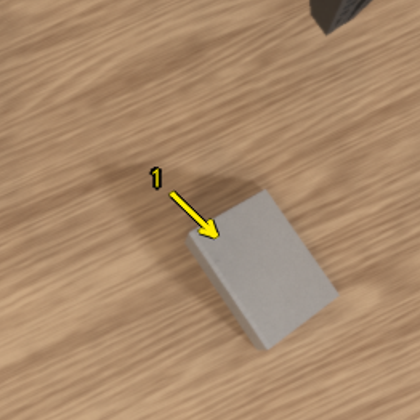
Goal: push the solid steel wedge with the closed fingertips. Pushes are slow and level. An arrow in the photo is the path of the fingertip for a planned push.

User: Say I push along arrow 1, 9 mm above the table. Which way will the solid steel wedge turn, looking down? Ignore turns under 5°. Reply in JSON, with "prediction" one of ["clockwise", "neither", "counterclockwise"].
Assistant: {"prediction": "neither"}
